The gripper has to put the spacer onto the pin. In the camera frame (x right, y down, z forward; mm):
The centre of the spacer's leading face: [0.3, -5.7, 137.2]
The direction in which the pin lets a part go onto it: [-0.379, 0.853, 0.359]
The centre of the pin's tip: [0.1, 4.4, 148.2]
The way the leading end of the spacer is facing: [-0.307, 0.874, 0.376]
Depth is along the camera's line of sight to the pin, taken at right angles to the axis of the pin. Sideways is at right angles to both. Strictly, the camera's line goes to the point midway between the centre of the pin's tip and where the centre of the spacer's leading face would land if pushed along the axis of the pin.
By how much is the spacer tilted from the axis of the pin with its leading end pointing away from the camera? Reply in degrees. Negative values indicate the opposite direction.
1.1
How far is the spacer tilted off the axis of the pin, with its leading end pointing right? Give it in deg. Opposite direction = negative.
4.2
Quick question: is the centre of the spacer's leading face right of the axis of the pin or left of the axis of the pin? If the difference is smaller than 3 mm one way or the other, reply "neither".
left
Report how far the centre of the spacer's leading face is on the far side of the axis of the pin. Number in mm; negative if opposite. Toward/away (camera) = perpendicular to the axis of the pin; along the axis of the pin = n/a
-6.9
